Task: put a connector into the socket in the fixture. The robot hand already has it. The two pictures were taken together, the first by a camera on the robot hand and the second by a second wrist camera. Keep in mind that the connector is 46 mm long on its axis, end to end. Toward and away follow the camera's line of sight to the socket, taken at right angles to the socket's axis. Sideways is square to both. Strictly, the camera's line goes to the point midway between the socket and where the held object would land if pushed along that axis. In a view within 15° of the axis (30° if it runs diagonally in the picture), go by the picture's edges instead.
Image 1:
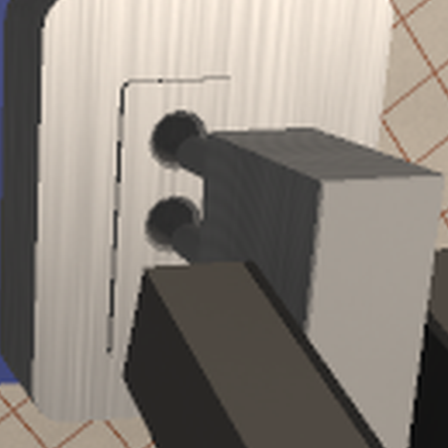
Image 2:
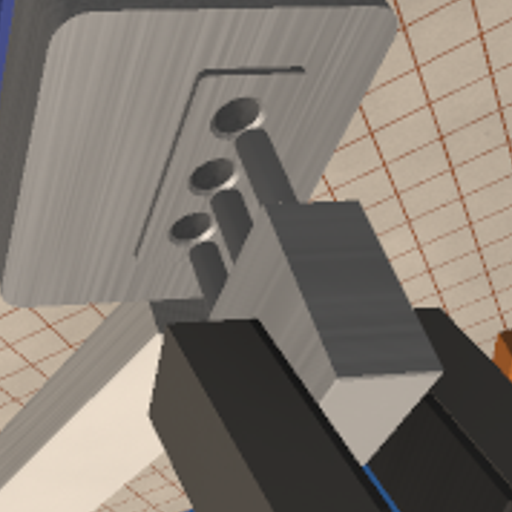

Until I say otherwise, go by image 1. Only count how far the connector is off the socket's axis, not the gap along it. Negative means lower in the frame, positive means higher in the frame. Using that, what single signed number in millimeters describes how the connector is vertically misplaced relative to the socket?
-1 mm
